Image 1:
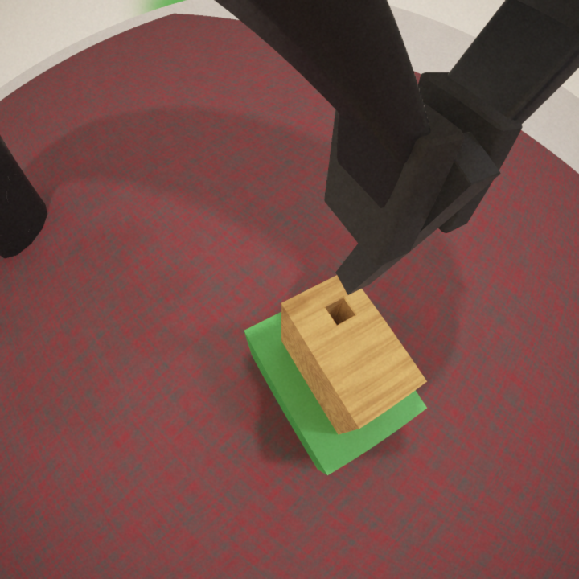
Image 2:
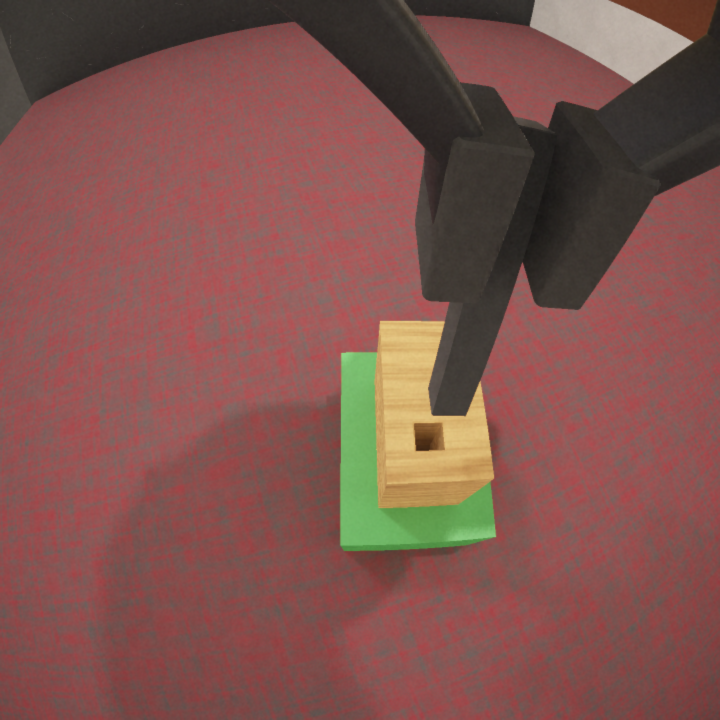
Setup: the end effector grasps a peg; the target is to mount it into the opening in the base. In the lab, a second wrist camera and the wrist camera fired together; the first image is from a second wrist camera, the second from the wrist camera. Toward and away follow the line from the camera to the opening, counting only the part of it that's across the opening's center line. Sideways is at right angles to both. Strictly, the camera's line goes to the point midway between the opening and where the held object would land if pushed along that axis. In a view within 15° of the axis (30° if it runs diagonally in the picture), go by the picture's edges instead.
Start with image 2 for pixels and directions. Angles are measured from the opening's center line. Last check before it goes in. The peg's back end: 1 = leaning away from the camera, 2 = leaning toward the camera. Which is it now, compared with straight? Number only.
1

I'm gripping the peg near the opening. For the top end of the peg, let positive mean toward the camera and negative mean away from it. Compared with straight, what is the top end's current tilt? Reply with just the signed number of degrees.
-13

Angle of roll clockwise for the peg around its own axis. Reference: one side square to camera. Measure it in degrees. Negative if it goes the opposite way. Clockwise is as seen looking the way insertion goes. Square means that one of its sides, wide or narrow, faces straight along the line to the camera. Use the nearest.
-22

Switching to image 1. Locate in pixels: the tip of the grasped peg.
(352, 278)

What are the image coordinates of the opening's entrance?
(340, 310)

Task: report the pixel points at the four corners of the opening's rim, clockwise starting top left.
(324, 306), (343, 296), (355, 314), (337, 325)

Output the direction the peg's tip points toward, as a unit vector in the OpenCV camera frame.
[-0.11, 0.25, 0.96]

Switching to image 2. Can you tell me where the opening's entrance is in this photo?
(429, 436)

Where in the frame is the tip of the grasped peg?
(446, 402)

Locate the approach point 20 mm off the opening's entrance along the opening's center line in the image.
(445, 403)

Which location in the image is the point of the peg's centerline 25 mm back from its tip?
(476, 304)

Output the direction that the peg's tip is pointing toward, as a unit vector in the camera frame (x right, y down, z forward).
[-0.05, 0.70, 0.71]

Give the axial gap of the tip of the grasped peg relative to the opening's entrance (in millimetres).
20.7

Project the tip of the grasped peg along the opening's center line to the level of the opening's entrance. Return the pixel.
(429, 436)

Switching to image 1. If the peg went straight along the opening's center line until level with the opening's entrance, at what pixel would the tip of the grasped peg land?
(340, 310)

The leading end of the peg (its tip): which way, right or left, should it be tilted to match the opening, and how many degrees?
Right, 10°

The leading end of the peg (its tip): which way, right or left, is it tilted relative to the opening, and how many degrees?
Left, 10°

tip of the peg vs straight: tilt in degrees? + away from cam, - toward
+11°
